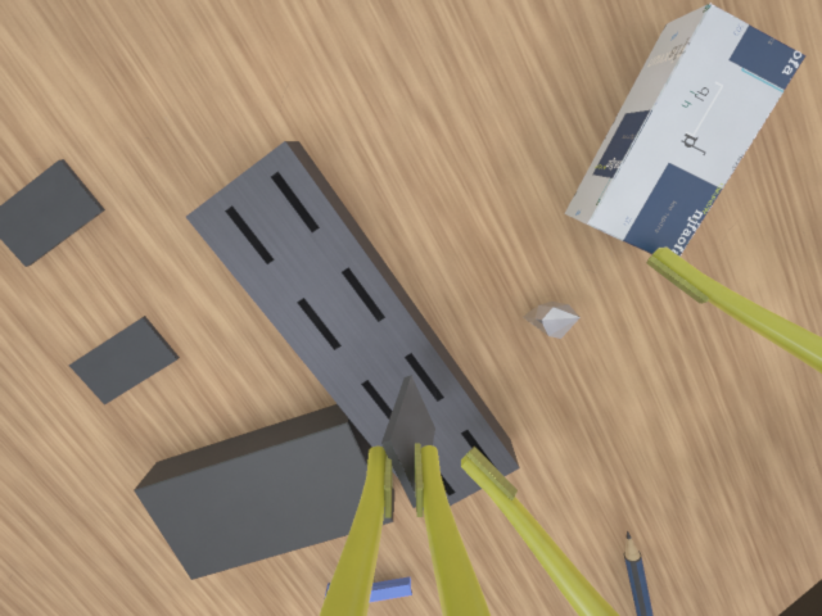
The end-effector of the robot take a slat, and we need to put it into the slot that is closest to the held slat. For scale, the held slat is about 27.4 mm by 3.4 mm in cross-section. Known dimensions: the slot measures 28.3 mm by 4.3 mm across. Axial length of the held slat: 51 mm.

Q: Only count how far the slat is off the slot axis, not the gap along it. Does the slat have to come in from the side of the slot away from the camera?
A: Yes
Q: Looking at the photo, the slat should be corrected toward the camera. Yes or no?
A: Yes
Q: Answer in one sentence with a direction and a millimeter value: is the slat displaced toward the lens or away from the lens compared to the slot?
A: It is displaced 2.3 mm away from the lens.
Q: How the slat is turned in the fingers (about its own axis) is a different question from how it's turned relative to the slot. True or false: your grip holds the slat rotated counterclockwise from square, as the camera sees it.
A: True
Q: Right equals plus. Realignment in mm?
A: 2.2 mm
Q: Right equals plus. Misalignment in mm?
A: -2.2 mm
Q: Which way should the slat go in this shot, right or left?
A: It should go right.
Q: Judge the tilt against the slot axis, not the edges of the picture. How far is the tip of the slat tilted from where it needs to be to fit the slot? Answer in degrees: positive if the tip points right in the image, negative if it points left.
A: +7°
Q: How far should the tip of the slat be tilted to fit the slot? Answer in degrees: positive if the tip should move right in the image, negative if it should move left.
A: -7°
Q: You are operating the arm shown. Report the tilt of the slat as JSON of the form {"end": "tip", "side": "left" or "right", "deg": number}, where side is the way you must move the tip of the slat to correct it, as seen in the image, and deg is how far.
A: {"end": "tip", "side": "left", "deg": 7}
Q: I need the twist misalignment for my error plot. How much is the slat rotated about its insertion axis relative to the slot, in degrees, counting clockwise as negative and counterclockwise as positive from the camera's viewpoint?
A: -11°
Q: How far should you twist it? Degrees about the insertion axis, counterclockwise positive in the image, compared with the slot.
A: +11
